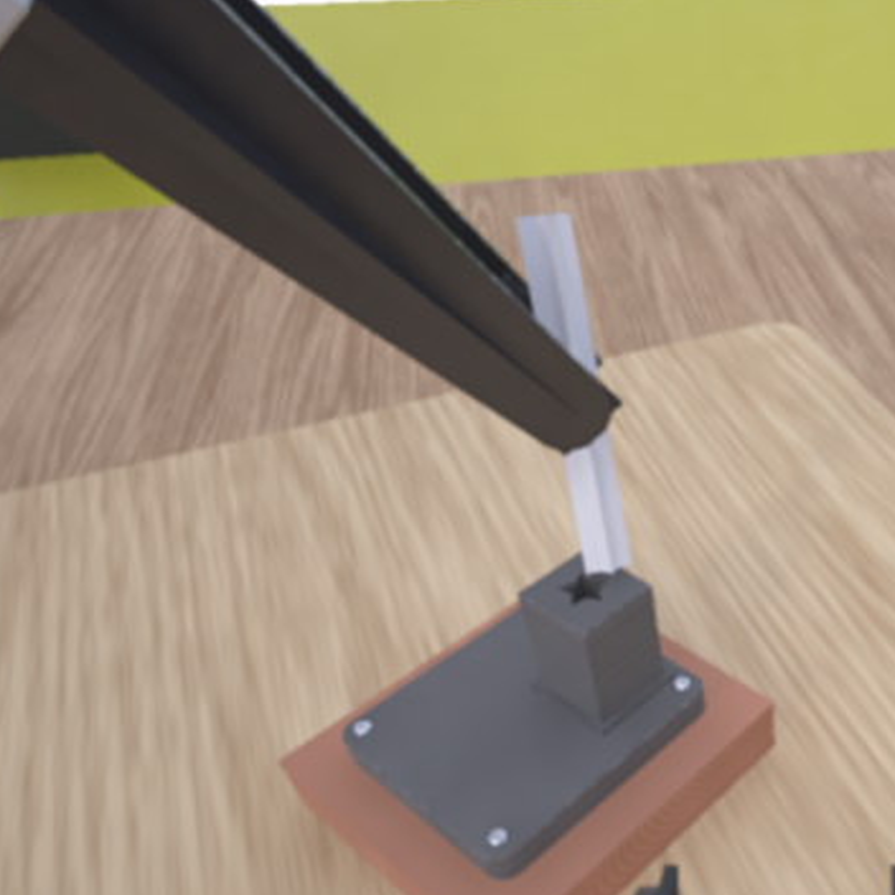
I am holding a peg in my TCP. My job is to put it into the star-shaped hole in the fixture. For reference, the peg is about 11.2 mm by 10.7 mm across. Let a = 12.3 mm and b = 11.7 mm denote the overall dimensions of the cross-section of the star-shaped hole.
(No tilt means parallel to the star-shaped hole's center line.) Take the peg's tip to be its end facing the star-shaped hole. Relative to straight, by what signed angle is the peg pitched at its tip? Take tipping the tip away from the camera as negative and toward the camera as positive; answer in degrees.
+22°

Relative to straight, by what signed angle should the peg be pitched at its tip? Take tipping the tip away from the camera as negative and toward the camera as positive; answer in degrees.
-22°

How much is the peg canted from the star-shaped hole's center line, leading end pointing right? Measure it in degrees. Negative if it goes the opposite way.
0

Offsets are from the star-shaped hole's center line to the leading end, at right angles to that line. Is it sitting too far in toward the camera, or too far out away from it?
Too far out away from it

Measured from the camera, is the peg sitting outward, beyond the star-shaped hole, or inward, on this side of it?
Outward

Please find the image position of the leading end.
(607, 566)

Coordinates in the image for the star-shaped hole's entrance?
(584, 588)

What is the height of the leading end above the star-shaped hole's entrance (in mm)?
2.1 mm

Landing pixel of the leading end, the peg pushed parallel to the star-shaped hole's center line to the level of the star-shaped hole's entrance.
(608, 572)

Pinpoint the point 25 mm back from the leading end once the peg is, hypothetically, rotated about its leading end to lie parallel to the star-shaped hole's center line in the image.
(593, 482)
